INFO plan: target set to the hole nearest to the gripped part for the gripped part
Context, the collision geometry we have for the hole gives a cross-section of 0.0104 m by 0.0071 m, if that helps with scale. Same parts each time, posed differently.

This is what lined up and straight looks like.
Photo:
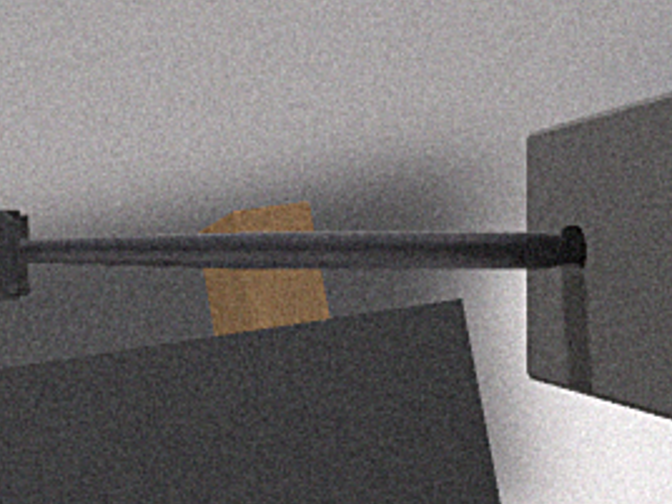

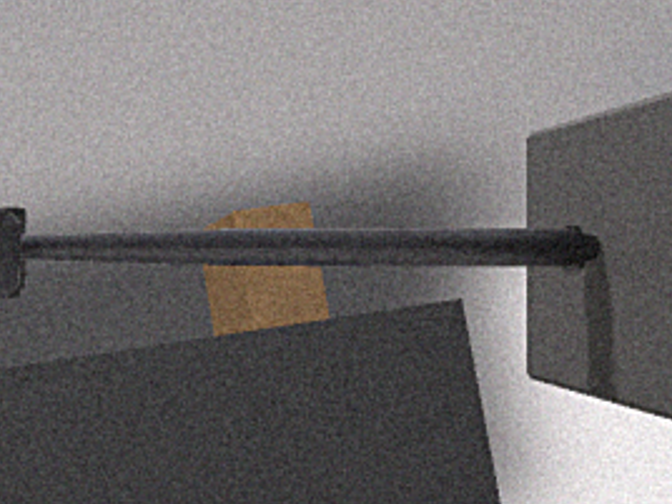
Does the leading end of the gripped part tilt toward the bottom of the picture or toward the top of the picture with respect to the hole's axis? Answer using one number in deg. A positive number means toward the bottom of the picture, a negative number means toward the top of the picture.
0.1

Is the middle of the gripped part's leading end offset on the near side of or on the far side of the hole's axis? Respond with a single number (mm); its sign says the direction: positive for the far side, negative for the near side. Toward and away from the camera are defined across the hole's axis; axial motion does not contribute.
-8
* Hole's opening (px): (571, 250)

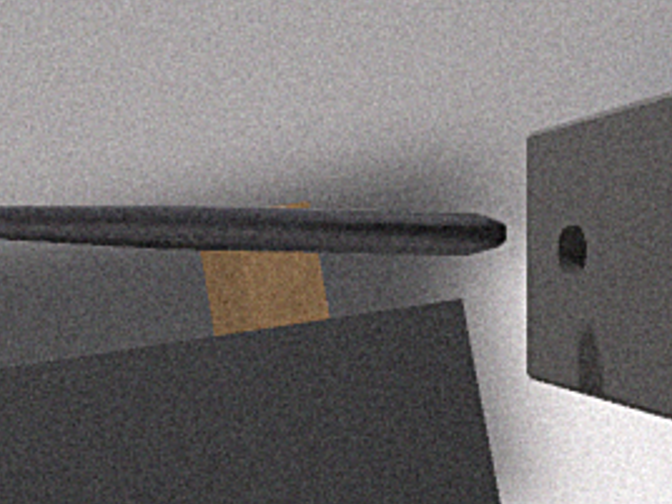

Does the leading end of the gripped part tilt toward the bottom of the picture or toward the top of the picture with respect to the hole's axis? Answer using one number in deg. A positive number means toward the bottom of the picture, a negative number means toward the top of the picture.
1.3

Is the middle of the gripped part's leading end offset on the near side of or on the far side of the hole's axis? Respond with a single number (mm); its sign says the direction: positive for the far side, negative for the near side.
-3
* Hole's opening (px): (571, 250)

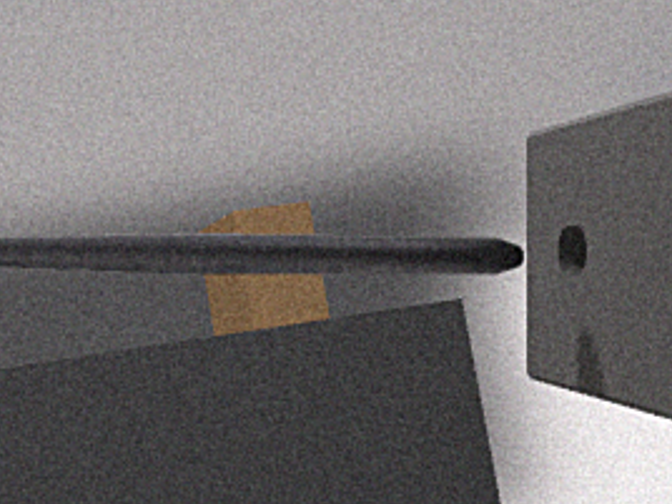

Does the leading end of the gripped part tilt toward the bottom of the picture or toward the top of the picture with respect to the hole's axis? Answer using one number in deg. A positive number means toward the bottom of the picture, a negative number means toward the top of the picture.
0.5

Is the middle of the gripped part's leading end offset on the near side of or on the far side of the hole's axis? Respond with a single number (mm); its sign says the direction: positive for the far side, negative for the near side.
-2
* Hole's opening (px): (571, 250)

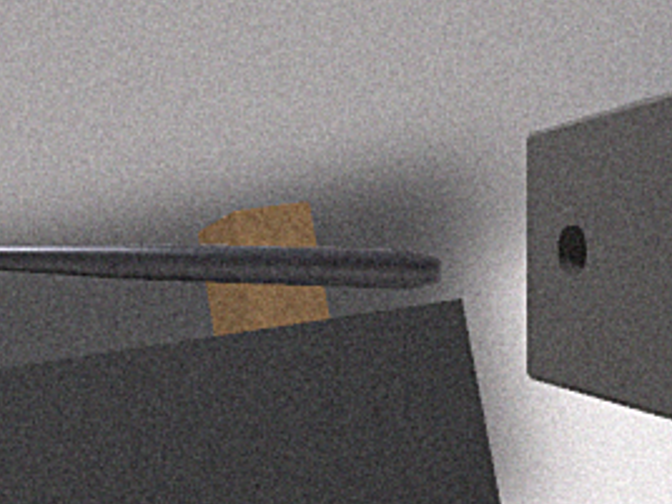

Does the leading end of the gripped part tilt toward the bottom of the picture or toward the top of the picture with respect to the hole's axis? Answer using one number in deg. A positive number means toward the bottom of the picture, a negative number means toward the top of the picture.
1.6

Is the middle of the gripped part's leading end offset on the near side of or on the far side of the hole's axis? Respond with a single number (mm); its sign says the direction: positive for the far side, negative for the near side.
-3
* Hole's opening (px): (571, 250)

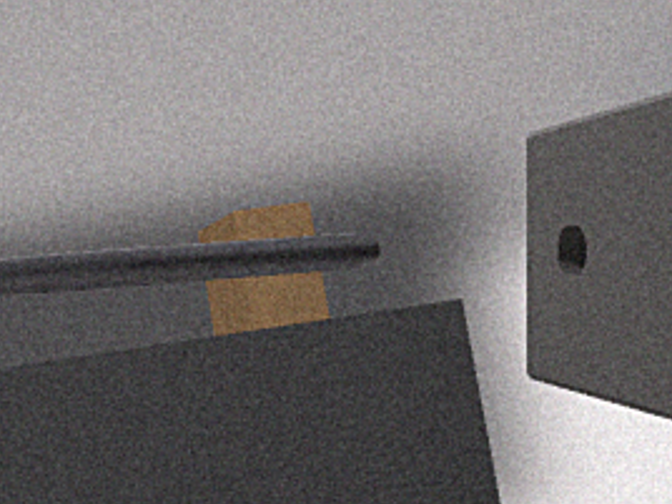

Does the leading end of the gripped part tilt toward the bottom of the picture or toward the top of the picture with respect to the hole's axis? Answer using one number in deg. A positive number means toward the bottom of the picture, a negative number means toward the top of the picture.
-3.8

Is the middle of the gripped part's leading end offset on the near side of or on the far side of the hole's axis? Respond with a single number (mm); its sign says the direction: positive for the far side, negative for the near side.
4
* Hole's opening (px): (571, 250)

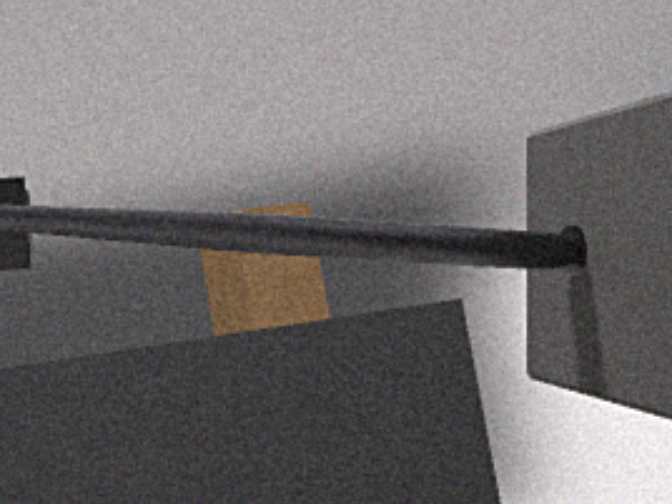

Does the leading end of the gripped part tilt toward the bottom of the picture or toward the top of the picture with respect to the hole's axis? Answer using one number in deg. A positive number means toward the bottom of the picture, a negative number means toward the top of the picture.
3.2

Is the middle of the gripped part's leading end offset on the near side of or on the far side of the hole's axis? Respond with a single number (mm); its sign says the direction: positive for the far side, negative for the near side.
-1
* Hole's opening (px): (571, 250)

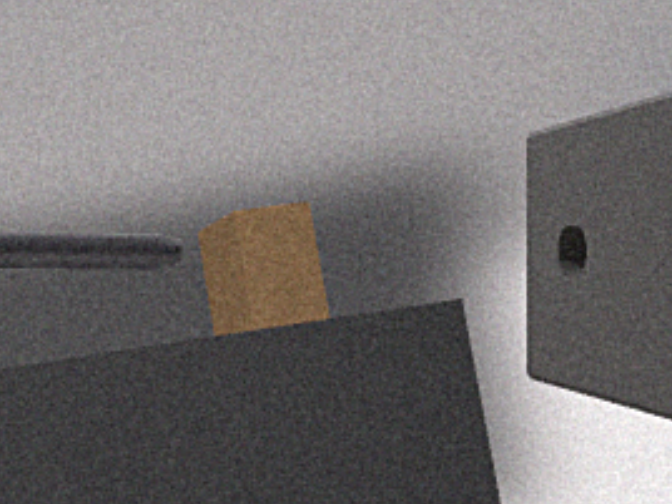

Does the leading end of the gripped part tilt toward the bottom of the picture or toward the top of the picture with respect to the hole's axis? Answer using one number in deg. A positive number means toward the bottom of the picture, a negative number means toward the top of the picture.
0.6

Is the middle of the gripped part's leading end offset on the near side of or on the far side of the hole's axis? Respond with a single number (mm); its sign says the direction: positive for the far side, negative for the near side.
11
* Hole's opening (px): (571, 250)
